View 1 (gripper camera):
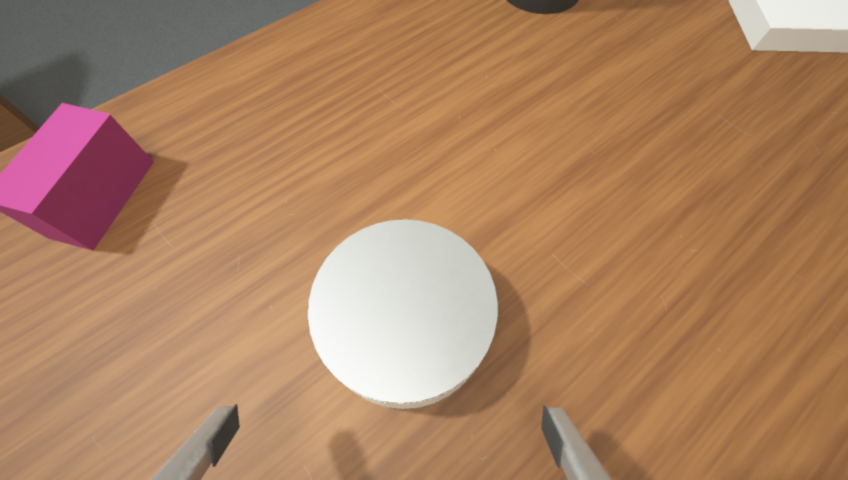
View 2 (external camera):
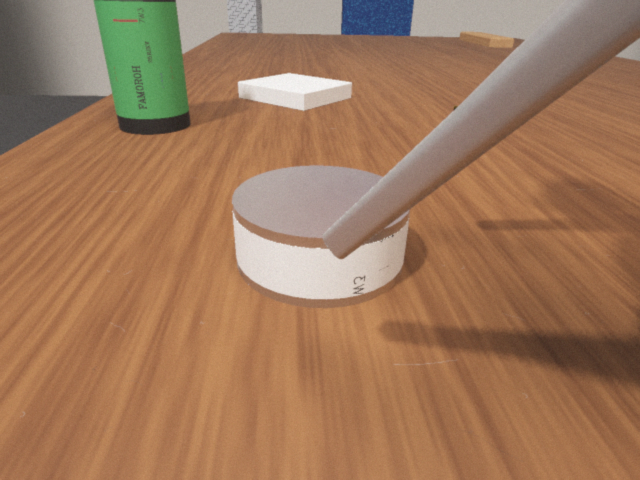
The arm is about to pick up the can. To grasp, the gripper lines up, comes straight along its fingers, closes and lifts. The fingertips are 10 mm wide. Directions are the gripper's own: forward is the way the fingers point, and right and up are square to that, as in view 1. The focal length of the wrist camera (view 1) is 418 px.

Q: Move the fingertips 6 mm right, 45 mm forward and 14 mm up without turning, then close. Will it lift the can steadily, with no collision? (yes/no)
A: yes

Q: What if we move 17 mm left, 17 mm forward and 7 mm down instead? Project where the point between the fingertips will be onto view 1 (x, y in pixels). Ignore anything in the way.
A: [352, 403]

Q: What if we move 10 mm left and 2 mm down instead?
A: [363, 421]

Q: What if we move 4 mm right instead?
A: [403, 416]
